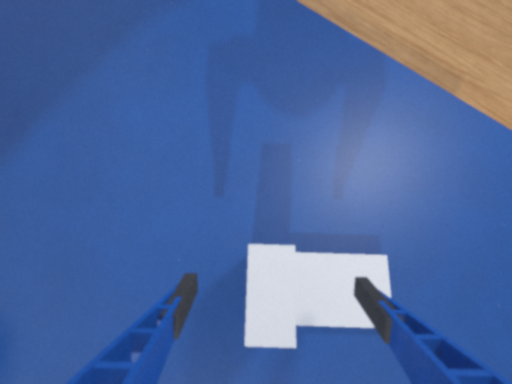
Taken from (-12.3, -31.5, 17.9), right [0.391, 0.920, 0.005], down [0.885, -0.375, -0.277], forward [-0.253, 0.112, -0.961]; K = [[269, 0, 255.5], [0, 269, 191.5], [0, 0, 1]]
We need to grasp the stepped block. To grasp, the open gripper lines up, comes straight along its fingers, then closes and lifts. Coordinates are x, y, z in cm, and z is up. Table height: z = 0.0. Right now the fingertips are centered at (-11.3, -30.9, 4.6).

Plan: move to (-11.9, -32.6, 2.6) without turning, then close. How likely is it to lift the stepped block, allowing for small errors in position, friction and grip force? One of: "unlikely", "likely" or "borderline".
likely
